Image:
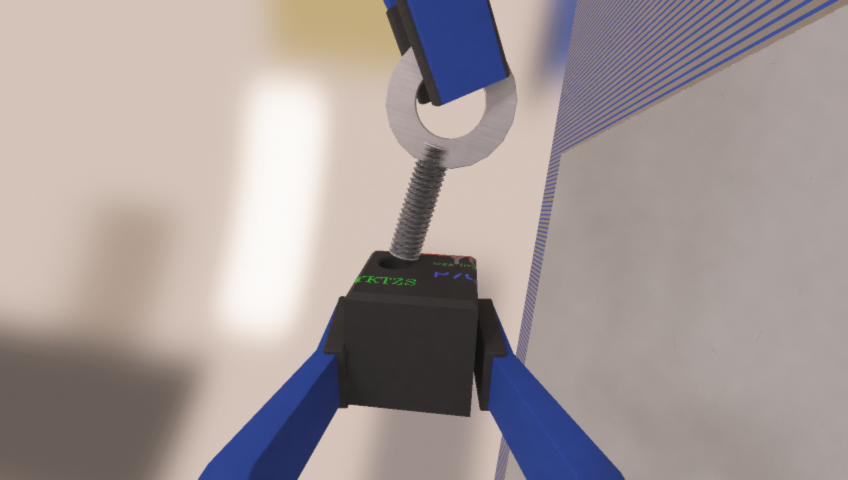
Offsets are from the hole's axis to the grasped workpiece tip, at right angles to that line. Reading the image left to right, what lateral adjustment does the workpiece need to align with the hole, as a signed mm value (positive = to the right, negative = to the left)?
-2.5 mm
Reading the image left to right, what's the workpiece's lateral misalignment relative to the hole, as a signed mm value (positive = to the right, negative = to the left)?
+2.5 mm
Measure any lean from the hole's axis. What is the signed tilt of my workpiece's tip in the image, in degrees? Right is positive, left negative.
-15°
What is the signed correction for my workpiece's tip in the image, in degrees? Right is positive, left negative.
15°
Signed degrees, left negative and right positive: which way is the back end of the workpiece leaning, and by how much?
+15°
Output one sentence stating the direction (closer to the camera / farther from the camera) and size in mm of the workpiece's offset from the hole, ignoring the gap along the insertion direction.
The workpiece is 2.5 mm farther from the camera.
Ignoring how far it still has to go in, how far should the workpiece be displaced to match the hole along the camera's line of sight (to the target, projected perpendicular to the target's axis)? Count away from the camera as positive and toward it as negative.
-2.5 mm
